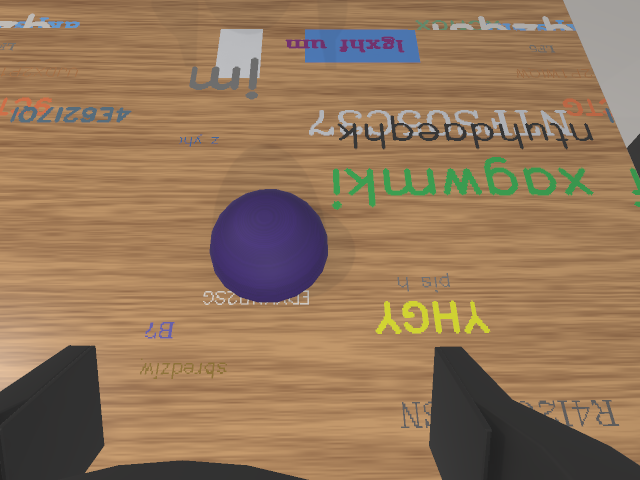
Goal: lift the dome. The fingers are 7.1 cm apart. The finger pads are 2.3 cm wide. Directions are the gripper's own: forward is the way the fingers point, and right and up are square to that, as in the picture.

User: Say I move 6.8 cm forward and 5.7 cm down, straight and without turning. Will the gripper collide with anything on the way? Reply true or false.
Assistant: false
